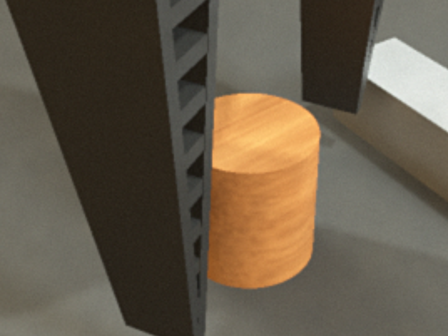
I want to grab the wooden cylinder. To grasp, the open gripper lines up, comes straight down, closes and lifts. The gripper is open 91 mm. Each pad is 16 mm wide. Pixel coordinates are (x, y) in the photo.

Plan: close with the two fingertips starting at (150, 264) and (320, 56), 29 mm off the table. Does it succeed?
Yes.
